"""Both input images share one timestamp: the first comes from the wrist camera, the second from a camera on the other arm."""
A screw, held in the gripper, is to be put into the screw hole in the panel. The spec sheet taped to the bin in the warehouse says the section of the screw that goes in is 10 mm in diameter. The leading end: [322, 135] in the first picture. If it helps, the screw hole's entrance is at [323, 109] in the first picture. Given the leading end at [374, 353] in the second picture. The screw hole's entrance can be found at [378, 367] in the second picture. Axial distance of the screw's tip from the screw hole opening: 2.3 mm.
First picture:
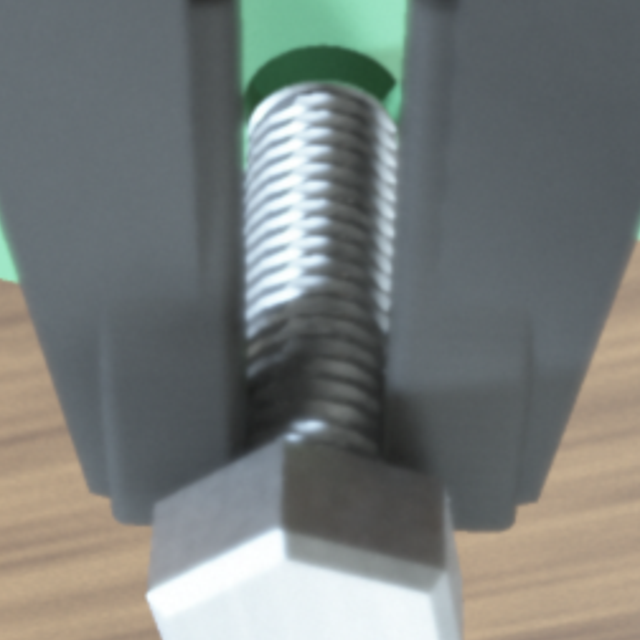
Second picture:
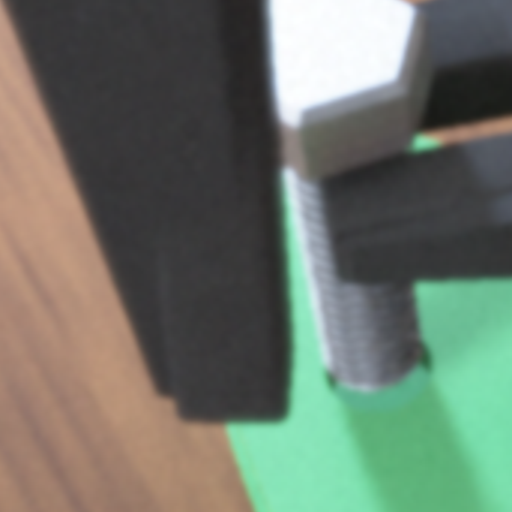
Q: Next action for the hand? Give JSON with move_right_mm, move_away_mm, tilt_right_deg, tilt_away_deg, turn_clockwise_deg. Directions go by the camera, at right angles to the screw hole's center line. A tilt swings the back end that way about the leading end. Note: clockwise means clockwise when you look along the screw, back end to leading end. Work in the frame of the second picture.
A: {"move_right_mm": 0.2, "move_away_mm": 0.0, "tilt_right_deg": 0, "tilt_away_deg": 0, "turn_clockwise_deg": 0}
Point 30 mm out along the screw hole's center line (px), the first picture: [316, 459]
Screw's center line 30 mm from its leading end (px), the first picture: [313, 494]
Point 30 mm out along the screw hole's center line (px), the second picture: [343, 152]
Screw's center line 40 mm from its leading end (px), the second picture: [321, 42]
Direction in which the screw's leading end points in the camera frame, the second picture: [0.07, 0.61, 0.79]
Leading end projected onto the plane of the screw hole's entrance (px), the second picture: [376, 367]
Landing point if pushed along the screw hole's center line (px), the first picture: [323, 111]
